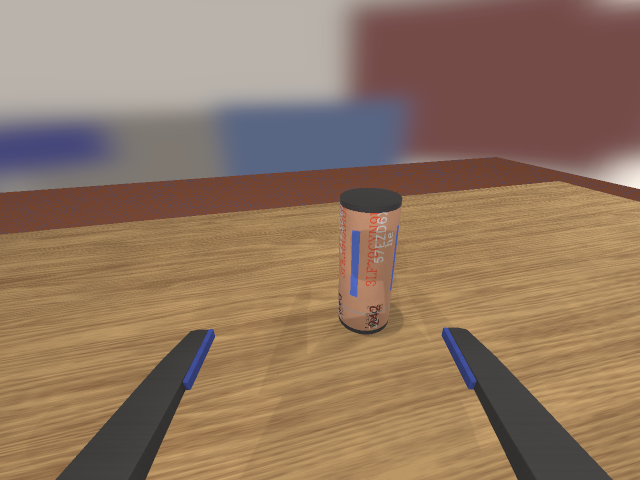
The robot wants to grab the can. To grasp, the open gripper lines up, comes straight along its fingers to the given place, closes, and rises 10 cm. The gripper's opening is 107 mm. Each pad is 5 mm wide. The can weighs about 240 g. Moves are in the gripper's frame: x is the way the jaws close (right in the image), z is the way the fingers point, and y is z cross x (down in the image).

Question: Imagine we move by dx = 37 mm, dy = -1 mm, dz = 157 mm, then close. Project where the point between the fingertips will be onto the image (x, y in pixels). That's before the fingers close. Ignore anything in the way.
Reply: (364, 210)

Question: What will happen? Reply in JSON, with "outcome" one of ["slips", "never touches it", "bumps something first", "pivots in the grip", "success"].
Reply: {"outcome": "success"}

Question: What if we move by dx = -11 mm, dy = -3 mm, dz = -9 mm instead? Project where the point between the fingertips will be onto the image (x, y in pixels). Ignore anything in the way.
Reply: (301, 342)

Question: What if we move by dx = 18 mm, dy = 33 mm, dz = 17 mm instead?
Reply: (358, 351)

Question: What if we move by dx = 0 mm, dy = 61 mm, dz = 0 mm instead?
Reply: (328, 410)

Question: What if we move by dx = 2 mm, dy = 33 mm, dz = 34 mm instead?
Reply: (330, 330)
